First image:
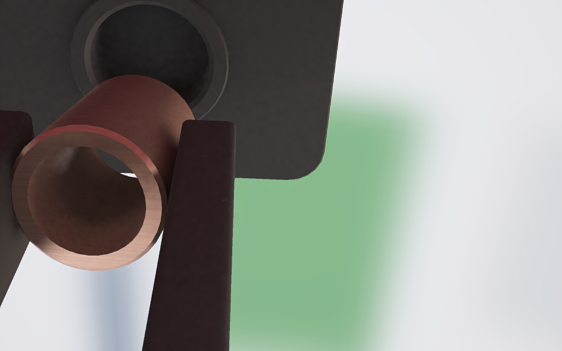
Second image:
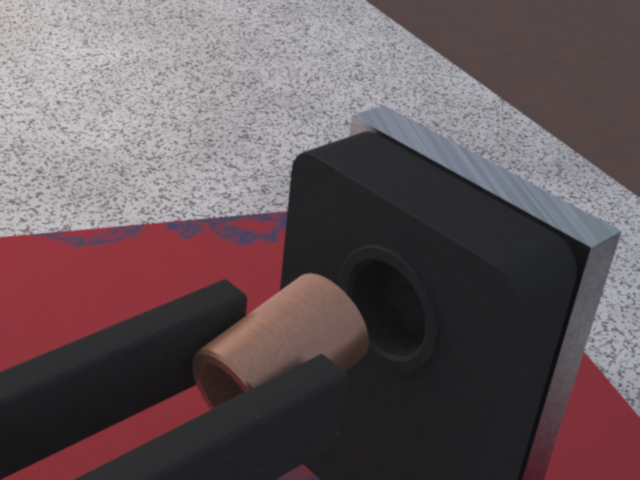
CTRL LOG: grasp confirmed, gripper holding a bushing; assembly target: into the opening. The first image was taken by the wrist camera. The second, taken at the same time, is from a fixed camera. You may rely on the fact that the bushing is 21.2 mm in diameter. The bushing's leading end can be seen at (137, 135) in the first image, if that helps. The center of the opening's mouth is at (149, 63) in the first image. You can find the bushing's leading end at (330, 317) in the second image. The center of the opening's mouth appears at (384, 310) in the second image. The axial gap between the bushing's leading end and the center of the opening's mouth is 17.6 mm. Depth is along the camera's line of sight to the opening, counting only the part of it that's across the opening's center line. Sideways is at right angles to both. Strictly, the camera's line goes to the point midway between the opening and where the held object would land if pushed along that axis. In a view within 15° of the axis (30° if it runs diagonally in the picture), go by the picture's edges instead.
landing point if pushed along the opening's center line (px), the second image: (388, 289)
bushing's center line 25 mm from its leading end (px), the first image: (95, 190)
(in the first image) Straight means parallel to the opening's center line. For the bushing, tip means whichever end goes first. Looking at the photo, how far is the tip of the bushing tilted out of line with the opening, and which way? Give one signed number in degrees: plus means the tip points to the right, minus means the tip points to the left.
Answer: 7.5°
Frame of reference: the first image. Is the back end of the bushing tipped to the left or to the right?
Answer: left
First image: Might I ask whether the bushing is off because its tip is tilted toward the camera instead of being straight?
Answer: No
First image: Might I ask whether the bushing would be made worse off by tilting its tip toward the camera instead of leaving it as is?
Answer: No
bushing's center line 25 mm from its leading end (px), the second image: (243, 385)
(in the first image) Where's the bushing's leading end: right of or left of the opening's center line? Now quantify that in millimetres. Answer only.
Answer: right, 1.5 mm
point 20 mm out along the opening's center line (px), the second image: (318, 343)
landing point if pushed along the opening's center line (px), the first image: (149, 92)
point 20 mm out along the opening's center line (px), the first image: (134, 110)
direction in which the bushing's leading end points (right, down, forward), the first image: [0.03, -0.36, 0.93]
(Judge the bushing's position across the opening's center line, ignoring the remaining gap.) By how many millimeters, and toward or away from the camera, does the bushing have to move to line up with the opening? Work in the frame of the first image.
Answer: 5.7 mm toward the camera.
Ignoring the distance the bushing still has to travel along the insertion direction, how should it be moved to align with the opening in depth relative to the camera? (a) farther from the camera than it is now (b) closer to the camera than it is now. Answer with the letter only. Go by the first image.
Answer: b
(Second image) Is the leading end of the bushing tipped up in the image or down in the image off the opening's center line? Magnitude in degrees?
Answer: up, 10.4 degrees
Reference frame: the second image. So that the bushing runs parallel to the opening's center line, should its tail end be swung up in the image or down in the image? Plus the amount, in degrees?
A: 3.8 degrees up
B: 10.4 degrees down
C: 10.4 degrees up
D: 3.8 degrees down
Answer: C
